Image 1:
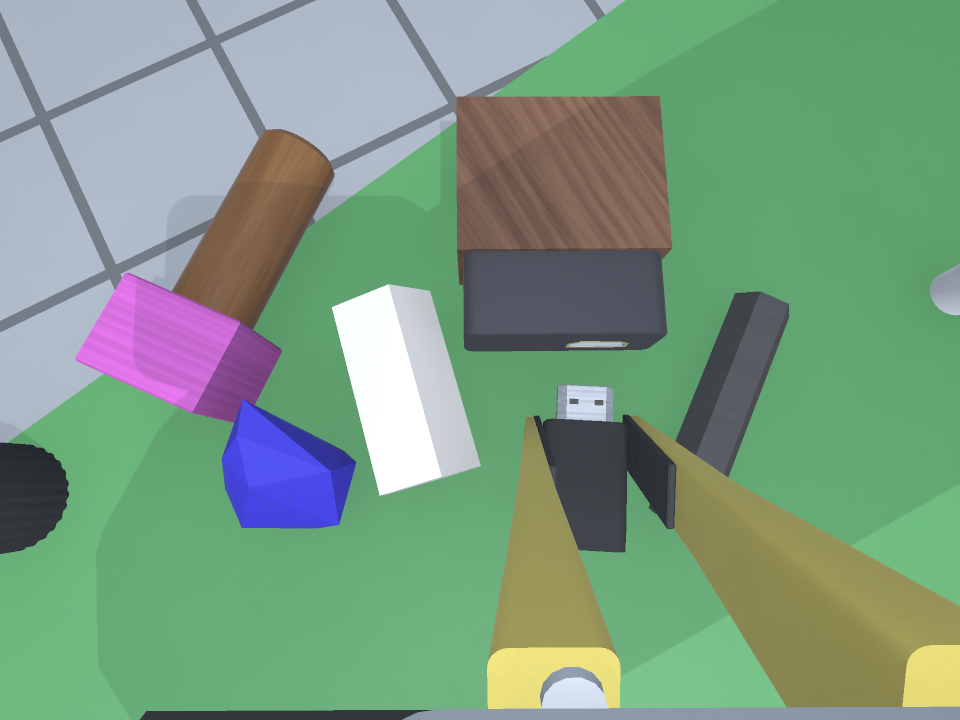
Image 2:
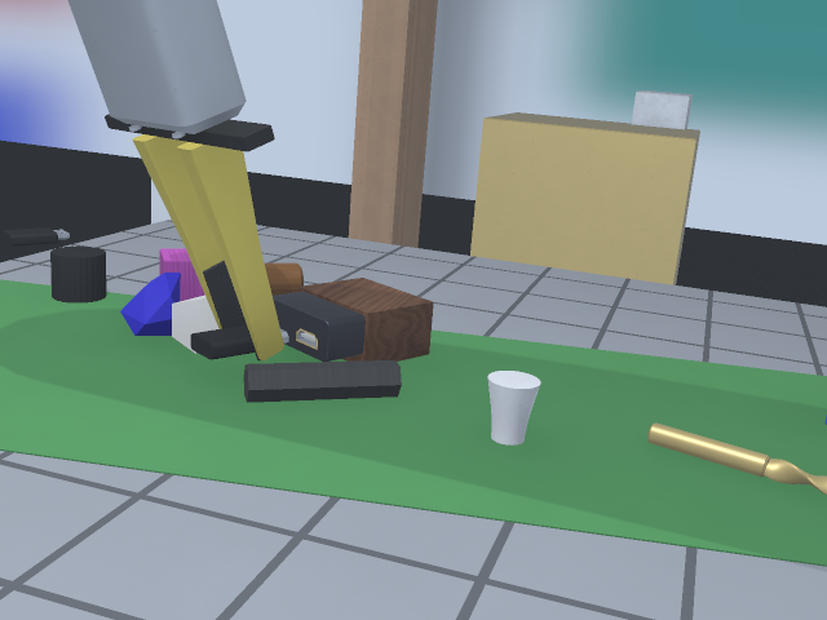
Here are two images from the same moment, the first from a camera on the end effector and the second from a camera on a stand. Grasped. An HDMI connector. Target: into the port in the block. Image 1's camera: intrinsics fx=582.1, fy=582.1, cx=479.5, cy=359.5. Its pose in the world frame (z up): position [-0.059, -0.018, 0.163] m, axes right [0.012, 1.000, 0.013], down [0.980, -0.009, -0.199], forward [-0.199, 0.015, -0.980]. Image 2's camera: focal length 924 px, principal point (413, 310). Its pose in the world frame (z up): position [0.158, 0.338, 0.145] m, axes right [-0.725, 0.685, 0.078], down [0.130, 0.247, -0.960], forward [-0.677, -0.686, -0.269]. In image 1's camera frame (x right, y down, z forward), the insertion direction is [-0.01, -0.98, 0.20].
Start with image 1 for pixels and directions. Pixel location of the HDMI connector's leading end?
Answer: (585, 386)
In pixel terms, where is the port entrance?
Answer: (597, 344)
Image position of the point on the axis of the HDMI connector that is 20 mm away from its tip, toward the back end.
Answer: (583, 465)
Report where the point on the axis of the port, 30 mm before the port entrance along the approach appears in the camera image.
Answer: (603, 459)
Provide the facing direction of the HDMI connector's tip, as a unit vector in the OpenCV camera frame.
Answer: [0.06, -0.98, 0.19]
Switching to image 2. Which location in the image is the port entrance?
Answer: (307, 338)
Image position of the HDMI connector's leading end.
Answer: (281, 333)
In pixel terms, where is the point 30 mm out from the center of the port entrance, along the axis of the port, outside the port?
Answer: (252, 348)
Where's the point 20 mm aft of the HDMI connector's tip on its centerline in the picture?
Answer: (242, 339)
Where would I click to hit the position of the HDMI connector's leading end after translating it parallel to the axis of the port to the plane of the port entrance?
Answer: (301, 329)
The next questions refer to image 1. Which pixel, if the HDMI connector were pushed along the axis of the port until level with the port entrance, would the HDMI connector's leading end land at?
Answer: (583, 342)
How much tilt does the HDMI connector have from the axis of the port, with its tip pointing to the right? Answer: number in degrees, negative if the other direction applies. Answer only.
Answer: +4
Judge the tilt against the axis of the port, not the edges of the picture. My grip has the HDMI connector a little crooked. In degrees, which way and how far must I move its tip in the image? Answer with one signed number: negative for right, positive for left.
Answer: 4°
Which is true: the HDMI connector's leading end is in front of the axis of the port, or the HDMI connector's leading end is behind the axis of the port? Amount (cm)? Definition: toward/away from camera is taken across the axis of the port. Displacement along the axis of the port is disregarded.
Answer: 0.4 cm in front
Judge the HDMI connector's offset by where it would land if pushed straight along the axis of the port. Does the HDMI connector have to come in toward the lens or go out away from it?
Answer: out
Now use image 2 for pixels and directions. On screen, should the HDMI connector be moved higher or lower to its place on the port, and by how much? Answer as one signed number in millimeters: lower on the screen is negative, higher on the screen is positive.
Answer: -4 mm
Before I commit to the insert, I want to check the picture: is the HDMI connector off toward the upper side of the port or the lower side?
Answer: It's off toward the upper side in the picture.
